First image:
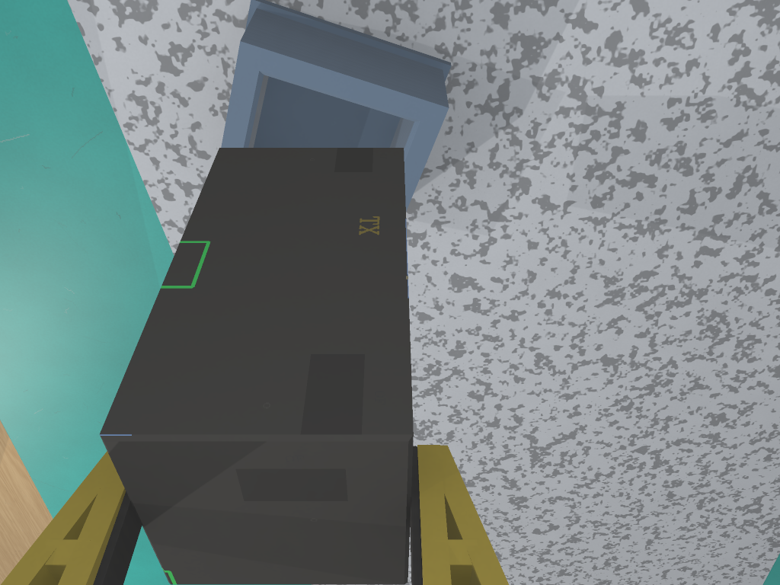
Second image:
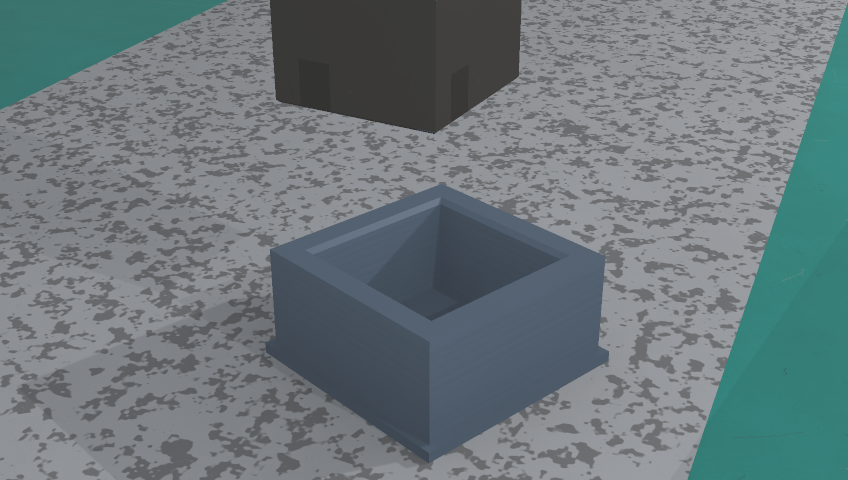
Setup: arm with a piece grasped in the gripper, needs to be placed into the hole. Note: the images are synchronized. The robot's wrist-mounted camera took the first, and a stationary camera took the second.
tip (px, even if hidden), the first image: (318, 222)
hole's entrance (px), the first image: (321, 166)
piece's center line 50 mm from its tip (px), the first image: (294, 384)
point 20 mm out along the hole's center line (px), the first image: (315, 203)
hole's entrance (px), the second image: (436, 252)
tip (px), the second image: (400, 90)
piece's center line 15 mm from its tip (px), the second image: (399, 24)
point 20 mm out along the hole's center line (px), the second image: (437, 177)
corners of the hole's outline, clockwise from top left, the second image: (312, 250), (440, 199), (561, 255), (431, 316)
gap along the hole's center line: 44 mm
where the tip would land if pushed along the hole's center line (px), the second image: (402, 266)
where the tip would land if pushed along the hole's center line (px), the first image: (331, 134)
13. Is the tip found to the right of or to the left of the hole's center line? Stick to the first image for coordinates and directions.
right
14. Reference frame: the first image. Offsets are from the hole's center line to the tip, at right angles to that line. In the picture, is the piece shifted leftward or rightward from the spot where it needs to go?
It's shifted rightward.
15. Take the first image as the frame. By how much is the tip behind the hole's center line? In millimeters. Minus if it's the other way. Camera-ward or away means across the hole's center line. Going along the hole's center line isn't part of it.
-11
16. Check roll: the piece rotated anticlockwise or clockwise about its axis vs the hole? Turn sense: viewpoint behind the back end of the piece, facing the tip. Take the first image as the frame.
anticlockwise
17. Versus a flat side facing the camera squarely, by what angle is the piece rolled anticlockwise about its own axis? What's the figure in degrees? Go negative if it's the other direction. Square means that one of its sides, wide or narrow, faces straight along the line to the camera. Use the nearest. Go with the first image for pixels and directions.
11
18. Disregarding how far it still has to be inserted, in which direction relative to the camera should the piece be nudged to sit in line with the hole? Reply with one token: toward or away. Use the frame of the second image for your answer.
away
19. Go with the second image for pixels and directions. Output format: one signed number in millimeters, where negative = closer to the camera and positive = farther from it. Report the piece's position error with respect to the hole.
-7
